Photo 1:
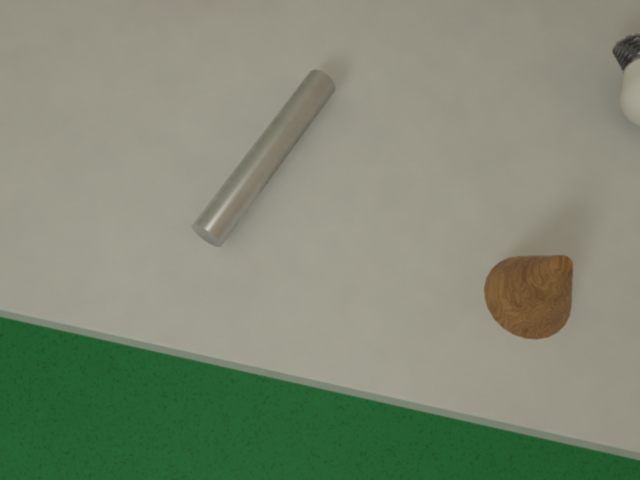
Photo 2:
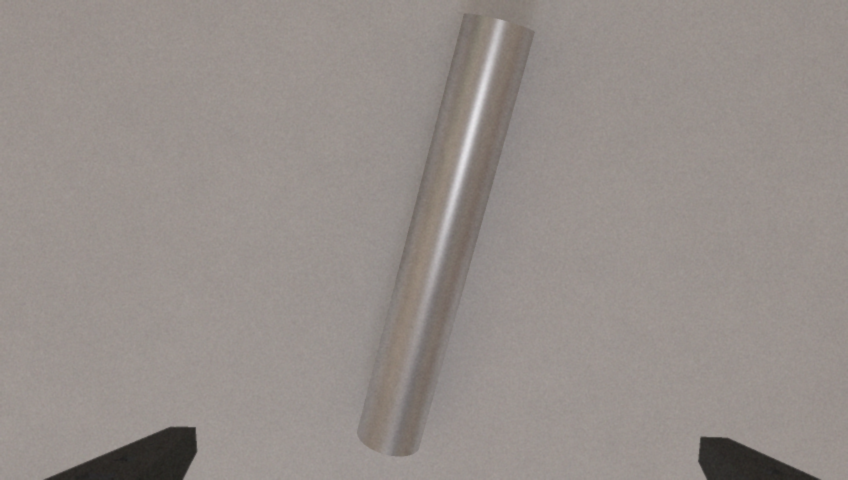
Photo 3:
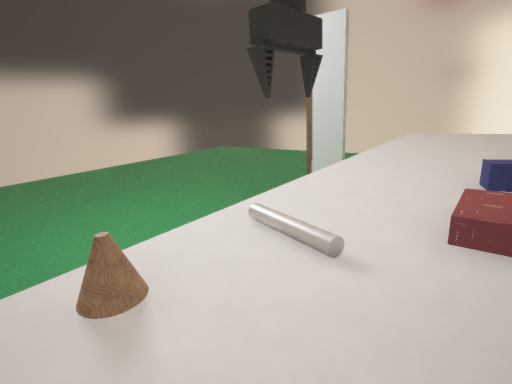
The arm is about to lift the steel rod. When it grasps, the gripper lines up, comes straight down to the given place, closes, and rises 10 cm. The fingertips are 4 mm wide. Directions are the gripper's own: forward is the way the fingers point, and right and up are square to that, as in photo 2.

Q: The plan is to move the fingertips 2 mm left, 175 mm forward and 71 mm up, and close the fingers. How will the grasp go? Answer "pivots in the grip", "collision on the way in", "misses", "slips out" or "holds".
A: pivots in the grip

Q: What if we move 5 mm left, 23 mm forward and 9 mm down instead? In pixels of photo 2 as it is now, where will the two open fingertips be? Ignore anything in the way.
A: (215, 423) and (626, 431)

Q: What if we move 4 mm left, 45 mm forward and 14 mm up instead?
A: (245, 277) and (612, 281)

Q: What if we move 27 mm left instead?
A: (26, 435) and (521, 445)

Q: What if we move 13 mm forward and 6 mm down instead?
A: (224, 433) and (670, 442)

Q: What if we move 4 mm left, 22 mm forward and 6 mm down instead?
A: (220, 411) and (635, 419)

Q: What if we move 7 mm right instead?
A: (239, 440) and (744, 450)
